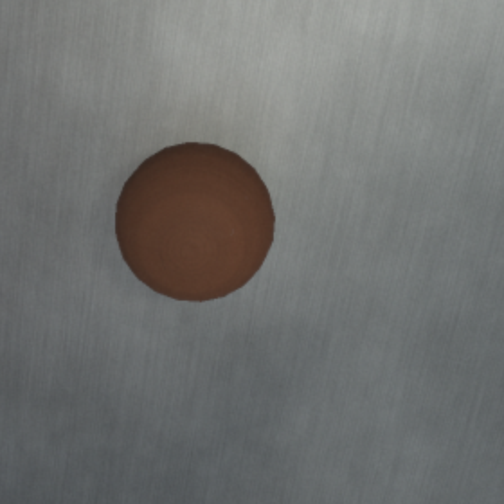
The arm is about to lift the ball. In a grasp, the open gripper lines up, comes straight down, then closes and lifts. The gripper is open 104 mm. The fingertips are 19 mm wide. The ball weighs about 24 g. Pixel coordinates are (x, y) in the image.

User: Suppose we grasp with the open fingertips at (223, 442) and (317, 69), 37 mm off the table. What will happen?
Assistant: It slips out as the fingers close.
